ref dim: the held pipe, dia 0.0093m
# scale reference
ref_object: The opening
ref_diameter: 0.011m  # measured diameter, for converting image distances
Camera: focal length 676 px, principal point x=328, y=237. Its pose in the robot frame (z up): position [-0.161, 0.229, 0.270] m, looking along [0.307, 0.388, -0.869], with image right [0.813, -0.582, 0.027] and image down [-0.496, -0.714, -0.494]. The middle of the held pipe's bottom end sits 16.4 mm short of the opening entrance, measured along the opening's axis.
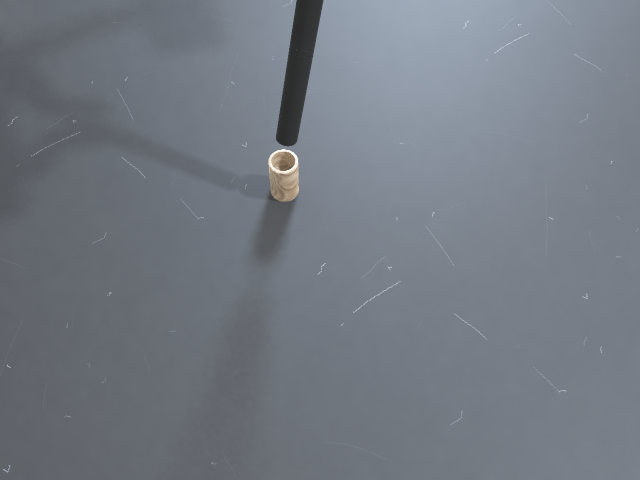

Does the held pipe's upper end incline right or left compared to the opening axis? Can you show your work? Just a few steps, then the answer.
Bottom at x=286, y=138
50 mm back along its center line: x=303, y=41
If it were straight, that would be at x=282, y=52
The difference has a component of 21.0 px right
At about 2.73 px/mm, that's 21.0 / 2.73 = 7.7 mm
Its upper end leans asin(7.7 / 50) = 9° that way, so its bottom points left
Answer: Right
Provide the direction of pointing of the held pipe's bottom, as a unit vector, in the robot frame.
[-0.20, -0.03, -0.98]
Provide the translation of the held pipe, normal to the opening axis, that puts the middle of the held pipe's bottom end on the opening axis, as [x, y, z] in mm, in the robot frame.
[-1.6, 1.2, 0.0]
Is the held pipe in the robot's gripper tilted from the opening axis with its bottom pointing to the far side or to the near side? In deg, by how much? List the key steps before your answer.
If it were straight, the held pipe would be seen about 38° from end-on
It's seen about 46° from end-on
Its upper end leans 46 - 38 = 8° to the far side, so its bottom points to the near side
Answer: Near side, 8°
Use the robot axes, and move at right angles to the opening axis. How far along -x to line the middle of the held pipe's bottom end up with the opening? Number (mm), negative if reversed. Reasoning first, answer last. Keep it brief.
Move right ≈ -1.9 mm, along [0.85, -0.52, 0.00]
Move to the far side ≈ 0.2 mm, along [0.52, 0.85, 0.00]
x: -1.9 × 0.85 + 0.2 × 0.52 = -1.5 mm
Answer: 1.5
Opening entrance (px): x=283, y=161
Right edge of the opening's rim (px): x=295, y=160
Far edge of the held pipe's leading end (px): x=286, y=130
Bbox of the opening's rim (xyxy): [271, 151, 295, 171]
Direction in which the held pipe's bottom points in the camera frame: [-0.17, 0.61, 0.78]
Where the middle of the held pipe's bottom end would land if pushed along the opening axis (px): x=287, y=161
